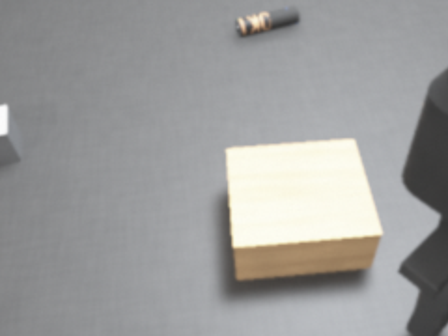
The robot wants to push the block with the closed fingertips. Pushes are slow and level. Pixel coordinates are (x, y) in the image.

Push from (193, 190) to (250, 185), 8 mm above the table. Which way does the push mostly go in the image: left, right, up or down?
right

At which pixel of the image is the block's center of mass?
(297, 207)

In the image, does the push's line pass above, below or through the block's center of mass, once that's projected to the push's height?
Above it

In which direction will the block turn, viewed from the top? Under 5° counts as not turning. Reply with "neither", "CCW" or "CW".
CW
